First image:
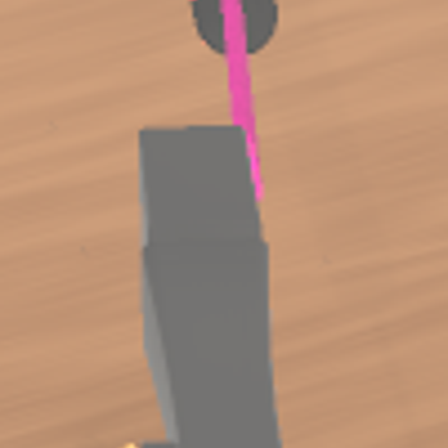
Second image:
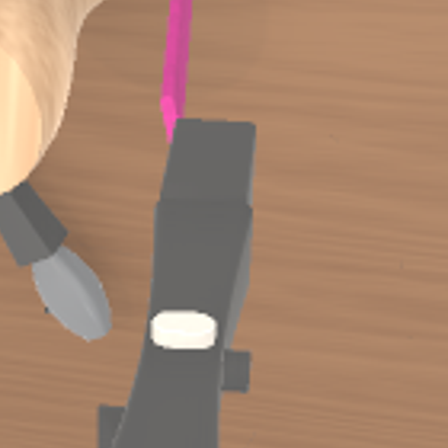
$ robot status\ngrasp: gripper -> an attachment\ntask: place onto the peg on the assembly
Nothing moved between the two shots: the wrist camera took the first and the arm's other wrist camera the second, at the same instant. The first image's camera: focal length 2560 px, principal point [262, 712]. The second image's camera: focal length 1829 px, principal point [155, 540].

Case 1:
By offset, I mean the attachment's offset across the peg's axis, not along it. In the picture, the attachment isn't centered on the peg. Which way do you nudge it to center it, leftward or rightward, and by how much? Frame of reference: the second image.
Leftward, 5 mm
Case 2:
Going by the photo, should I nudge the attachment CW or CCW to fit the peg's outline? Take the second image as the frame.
Nudge it 11.9° CCW.
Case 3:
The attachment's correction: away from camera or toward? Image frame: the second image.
Toward the camera.
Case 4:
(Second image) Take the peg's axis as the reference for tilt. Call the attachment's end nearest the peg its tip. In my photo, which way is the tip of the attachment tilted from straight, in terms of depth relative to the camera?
Away from the camera
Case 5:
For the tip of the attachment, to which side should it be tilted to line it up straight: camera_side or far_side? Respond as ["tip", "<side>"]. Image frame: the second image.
["tip", "camera_side"]
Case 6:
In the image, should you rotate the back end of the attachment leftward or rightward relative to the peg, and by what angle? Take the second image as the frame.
Rightward, 2.8°
